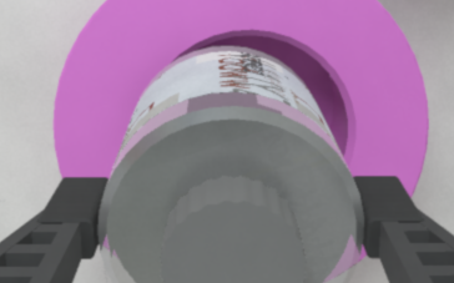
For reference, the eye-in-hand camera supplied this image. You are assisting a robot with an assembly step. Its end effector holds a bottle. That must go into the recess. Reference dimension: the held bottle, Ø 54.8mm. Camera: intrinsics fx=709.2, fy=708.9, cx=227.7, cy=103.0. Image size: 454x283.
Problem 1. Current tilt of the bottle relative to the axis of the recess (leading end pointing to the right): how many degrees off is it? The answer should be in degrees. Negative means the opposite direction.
-1

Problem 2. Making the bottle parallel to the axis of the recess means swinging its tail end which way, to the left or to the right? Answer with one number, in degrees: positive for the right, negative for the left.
-1

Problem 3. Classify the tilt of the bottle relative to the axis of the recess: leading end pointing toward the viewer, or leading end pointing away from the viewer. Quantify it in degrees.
0°

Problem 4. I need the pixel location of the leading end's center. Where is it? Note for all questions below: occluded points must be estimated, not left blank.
(226, 138)

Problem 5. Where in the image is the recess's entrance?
(248, 135)

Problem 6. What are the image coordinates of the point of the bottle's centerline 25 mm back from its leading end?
(228, 169)

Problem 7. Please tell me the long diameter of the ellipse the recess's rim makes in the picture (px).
200

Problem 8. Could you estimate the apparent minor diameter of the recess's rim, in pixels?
189

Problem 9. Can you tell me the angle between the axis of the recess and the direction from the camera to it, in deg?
19

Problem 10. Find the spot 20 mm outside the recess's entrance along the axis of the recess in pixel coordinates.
(250, 159)

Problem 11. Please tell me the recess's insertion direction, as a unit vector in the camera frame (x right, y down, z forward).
[0.00, -0.28, 0.96]

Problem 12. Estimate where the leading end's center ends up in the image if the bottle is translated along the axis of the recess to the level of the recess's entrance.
(226, 135)
